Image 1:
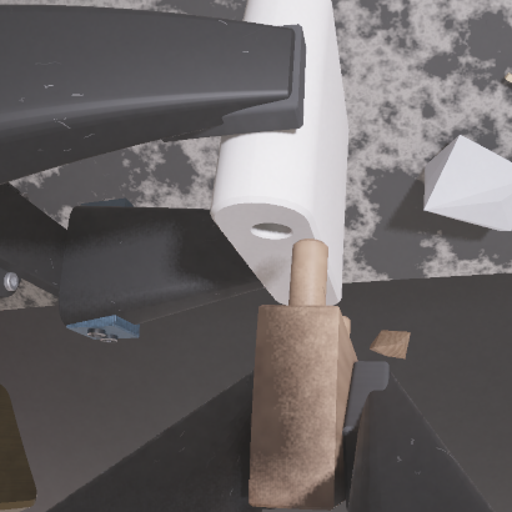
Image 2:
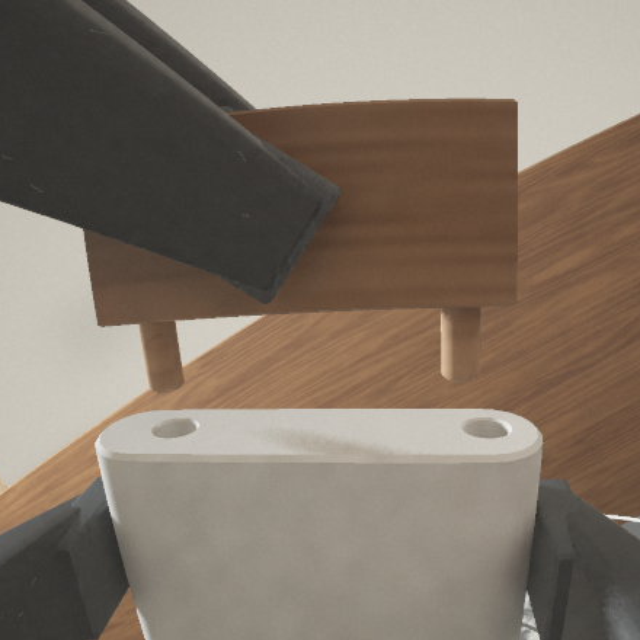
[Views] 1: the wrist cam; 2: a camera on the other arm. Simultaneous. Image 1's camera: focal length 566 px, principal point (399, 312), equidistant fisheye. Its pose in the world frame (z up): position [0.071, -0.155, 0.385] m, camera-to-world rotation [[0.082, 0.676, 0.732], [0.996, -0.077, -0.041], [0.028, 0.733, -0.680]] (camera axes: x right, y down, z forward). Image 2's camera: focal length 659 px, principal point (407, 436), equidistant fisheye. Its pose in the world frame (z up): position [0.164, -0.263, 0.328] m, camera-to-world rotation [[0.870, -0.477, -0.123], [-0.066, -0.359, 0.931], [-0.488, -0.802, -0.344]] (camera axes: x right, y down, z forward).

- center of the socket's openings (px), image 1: (294, 272)
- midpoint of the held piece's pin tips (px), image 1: (327, 287)
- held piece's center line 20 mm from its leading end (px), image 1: (322, 394)
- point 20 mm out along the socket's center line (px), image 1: (289, 374)
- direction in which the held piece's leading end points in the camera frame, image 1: [0.01, -0.96, 0.27]
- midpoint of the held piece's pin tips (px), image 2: (309, 381)
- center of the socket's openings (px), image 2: (326, 427)
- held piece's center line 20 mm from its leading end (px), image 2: (297, 243)
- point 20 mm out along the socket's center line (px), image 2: (319, 282)
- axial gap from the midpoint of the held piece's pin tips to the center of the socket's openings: 4 mm
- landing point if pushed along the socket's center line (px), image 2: (310, 407)
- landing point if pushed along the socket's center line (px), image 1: (328, 267)

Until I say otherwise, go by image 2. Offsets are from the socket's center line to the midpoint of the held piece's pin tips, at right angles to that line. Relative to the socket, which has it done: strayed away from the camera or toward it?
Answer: away

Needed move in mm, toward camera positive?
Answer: 7 mm

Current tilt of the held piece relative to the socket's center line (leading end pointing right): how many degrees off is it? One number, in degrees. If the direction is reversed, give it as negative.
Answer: 2

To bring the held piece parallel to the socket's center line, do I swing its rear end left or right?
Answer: right

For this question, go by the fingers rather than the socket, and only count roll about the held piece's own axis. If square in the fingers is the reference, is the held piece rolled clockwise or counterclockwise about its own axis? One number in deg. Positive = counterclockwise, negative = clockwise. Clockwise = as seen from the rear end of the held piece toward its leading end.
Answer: 0

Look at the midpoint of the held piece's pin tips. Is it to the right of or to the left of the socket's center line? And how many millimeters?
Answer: 2 mm left
